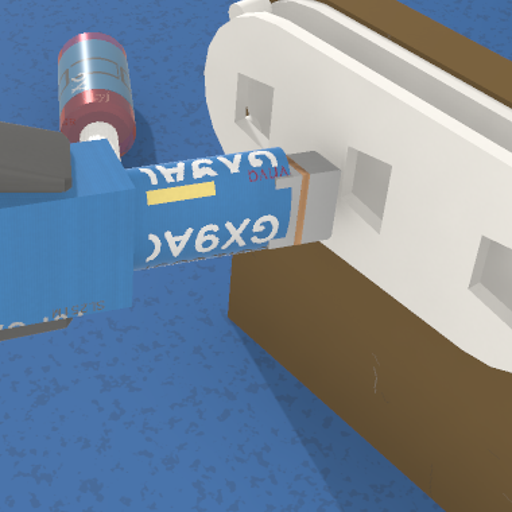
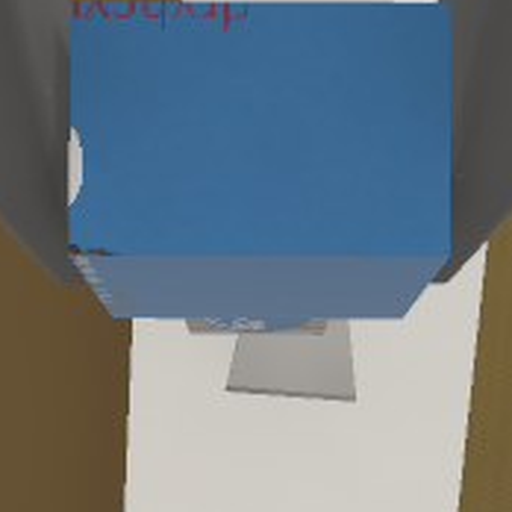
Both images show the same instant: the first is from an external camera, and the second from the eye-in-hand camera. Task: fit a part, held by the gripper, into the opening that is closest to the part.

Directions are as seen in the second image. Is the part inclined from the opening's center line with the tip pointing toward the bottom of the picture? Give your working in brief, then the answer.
Tip at (256, 291)
50 mm back along its center line: (258, 195)
If it were straight, that would be at (212, 398)
The difference has a component of 197.8 px toward the top of the picture
At about 12.48 px/mm, that's 197.8 / 12.48 = 15.8 mm
Its rear end leans asin(15.8 / 50) = 18° that way, so its tip points toward the bottom of the picture
Answer: Yes
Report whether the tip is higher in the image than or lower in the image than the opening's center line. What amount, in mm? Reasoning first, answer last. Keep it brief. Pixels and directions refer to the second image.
Tip at (256, 291), opening at (293, 353)
Gap along the axis ≈ 2.0 mm
Pushed straight in, it lands at (258, 288)
Its miss has a component of 64.8 px toward the top of the picture
Scale that way ≈ 8.6 px/mm
Offset = 64.8 / 8.6 = 7.5 mm
Answer: Higher, 7.5 mm
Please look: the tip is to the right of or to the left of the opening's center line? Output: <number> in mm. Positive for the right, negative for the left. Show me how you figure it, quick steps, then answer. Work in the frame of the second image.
Tip at (256, 291), opening at (293, 353)
Gap along the axis ≈ 2.0 mm
Pushed straight in, it lands at (258, 288)
Its miss has a component of 35.7 px to the left
Scale that way ≈ 8.72 px/mm
Offset = 35.7 / 8.72 = 4.1 mm
Answer: -4.1
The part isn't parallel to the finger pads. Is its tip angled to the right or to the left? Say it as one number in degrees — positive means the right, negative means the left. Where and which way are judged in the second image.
0
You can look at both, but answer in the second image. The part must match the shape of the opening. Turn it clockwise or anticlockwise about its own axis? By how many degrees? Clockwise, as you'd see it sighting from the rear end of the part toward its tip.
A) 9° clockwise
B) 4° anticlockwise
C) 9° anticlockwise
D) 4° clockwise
D
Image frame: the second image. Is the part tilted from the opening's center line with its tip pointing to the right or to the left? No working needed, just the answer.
Left
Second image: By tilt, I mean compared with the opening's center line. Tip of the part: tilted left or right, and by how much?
Left by 4°
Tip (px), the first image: (325, 190)
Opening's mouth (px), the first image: (364, 186)
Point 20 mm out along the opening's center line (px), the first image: (279, 229)
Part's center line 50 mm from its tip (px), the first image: (60, 231)
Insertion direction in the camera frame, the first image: [0.82, -0.37, 0.43]
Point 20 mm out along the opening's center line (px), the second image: (284, 395)
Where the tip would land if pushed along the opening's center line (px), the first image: (332, 186)
